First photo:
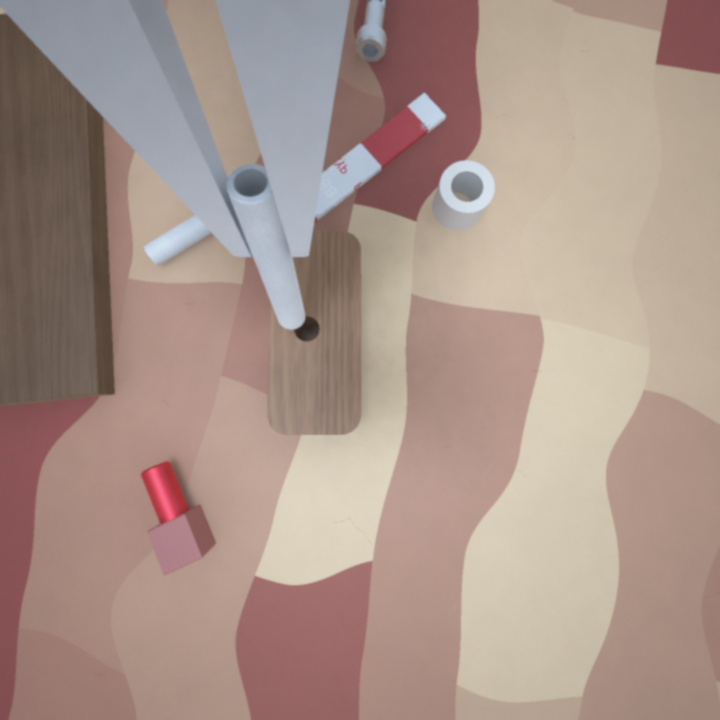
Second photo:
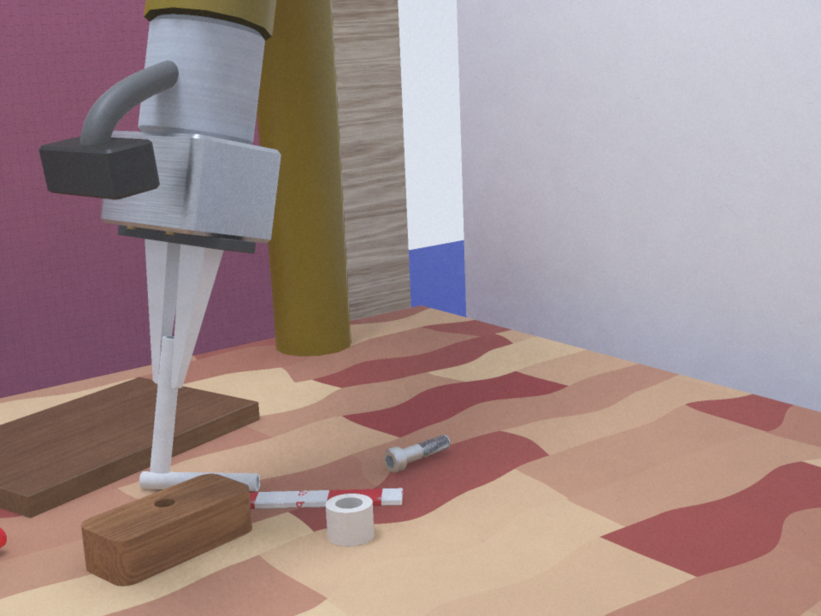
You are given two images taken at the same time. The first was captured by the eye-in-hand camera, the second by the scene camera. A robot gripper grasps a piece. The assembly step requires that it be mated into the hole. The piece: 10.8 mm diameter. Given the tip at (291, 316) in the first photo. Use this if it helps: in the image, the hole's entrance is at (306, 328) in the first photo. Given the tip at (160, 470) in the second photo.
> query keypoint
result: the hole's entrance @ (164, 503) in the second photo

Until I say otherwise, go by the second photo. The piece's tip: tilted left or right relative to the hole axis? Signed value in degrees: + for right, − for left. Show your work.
Tip at (160, 470)
50 mm back along its center line: (168, 381)
If it were straight, that would be at (151, 383)
The difference has a component of 17.3 px right
At about 1.9 px/mm, that's 17.3 / 1.9 = 9.1 mm
Its top leans asin(9.1 / 50) = 10° that way, so its tip points left
So: -10
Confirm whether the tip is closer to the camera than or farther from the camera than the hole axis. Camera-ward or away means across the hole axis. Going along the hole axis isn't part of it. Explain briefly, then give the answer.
The second photo: tip at (160, 470), hole at (164, 503)
The first photo: tip at (291, 316), hole at (306, 328)
Let g be the gap along the axis, d the offset away from the second photo's camera, and s the offset to the right in the second photo
s ≈ -0.7 mm
In the second photo it looks 17.6 mm out along the axis: 0.92 g + 0.38 d = 17.6
In the first photo it looks 7.4 mm out along the axis: 0.22 g + 0.92 d + 0.34 s = 7.4
Solving: g = 17.4 mm, d = 4.1 mm
So: Farther
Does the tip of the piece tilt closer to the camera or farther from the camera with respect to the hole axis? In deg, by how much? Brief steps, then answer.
If it were straight, the piece would be seen about 69° from end-on
It's seen about 74° from end-on
Its top leans 74 - 69 = 5° farther from the camera, so its tip points closer to the camera
So: Closer, 5°
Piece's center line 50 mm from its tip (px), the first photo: (269, 245)
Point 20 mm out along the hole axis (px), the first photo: (300, 319)
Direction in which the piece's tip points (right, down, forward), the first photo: [-0.04, 0.30, 0.95]
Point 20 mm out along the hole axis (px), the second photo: (161, 468)
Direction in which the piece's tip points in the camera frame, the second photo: [-0.12, 0.99, 0.12]
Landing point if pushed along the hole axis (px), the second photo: (163, 500)
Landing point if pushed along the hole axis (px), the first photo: (298, 324)
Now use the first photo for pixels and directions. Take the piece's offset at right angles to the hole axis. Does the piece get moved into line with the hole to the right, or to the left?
right
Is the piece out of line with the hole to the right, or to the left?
left
